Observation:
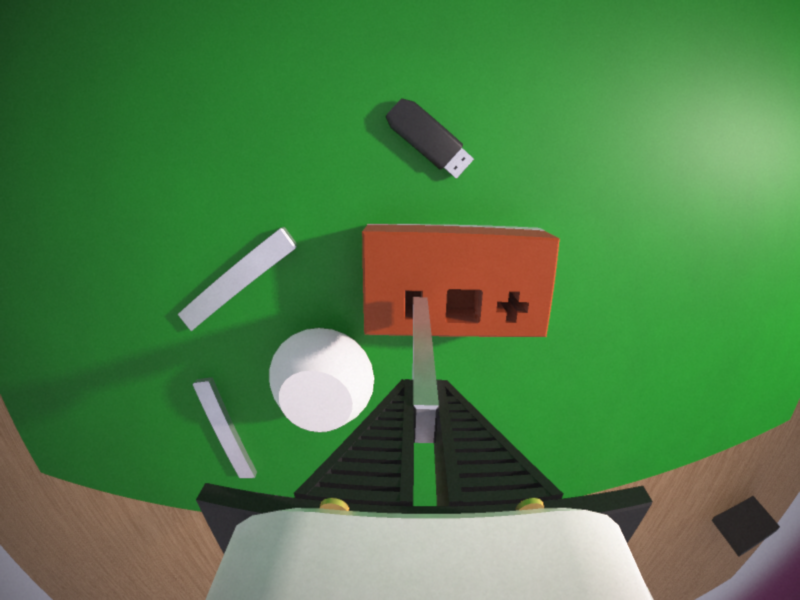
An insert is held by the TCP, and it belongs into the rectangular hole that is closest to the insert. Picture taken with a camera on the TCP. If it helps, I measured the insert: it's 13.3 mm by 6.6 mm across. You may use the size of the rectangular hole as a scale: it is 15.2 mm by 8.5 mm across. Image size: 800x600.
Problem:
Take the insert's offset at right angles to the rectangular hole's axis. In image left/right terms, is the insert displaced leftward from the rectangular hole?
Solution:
No
